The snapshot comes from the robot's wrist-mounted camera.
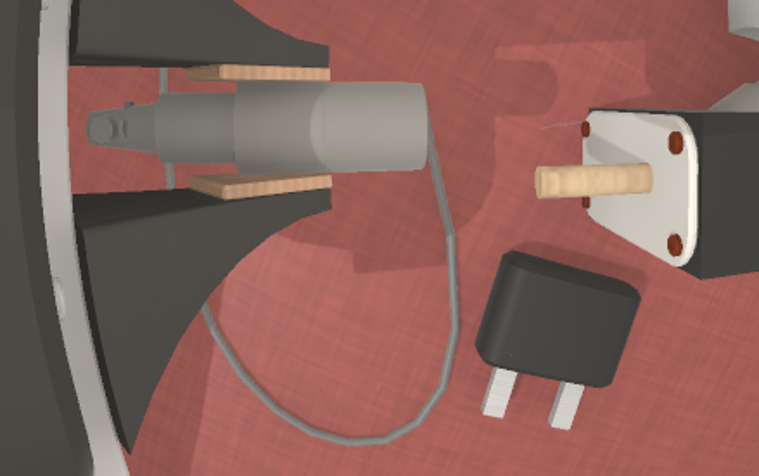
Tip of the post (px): (538, 182)
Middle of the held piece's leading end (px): (421, 126)
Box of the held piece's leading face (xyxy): [414, 83, 429, 169]
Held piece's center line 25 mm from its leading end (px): (285, 127)
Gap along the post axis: 25.3 mm
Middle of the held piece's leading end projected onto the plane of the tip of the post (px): (554, 125)
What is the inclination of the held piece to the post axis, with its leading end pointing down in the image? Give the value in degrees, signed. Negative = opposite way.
-1.0
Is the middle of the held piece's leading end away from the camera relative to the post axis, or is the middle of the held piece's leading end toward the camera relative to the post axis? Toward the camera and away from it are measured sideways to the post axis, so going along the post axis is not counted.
Toward
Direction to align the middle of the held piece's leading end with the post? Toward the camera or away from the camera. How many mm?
Away, 15.0 mm
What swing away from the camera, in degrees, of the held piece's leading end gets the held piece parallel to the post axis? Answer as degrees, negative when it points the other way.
-7.7
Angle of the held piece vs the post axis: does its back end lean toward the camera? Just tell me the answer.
Yes
